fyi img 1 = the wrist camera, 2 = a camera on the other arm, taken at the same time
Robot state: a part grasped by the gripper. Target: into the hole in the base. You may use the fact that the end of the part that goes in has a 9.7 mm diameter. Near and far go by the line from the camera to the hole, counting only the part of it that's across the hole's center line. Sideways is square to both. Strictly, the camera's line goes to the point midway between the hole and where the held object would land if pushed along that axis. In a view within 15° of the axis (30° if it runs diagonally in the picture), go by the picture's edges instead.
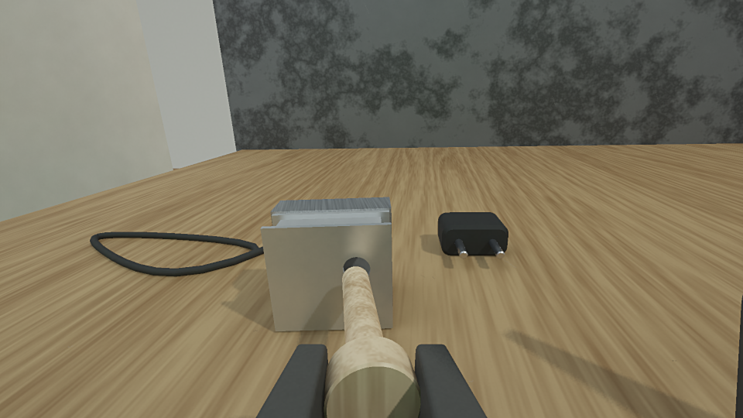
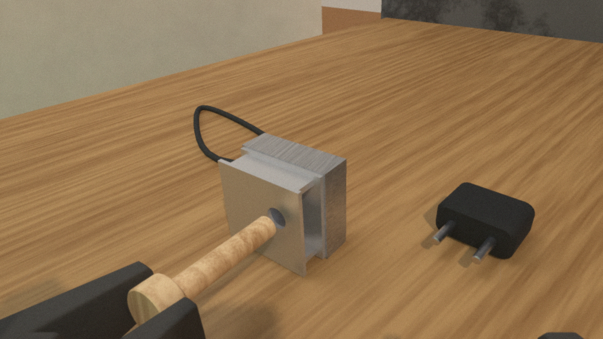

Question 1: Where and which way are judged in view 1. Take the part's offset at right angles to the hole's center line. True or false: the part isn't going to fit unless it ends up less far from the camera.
True
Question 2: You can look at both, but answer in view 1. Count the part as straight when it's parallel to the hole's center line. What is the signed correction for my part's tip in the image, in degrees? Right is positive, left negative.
5°
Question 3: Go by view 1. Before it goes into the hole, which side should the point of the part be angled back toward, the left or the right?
It should be angled back toward the right.
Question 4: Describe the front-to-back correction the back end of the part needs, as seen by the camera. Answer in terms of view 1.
Leaning away from the camera
